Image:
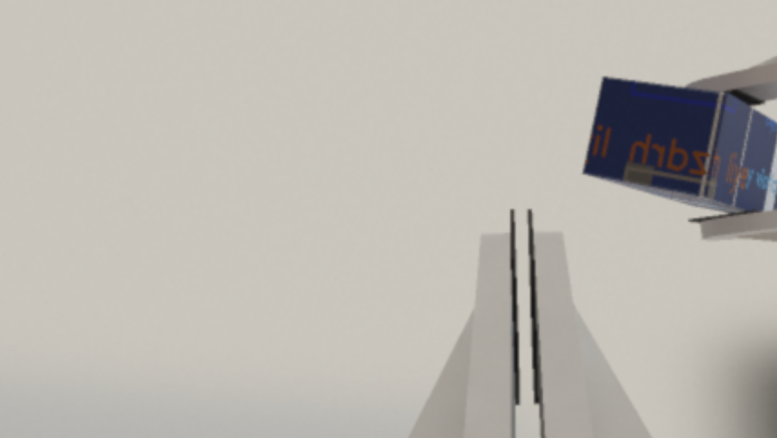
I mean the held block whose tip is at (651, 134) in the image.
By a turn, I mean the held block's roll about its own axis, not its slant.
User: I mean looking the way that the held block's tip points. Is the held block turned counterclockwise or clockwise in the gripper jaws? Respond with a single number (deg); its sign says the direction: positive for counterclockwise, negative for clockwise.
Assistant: 19
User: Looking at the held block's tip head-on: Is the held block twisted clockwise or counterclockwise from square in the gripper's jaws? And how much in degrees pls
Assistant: 19° clockwise
